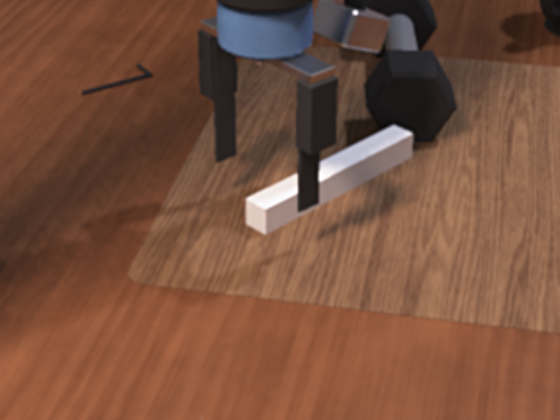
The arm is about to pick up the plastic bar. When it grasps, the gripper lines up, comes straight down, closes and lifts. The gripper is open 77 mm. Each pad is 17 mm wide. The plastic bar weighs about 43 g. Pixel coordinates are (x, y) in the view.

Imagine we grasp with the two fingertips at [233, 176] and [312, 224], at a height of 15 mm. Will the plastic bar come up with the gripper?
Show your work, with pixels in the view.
Way in: clear.
The fingers overlap it by 4 mm from their tips.
Width at the pads: 17 mm
Once gripped, the pads press on it head-on.
Weight: about 43 g
Center of mass: [333, 177], 56 mm horizontally from the middle of where it's gripped
The pads can hold that.
Answer: Yes
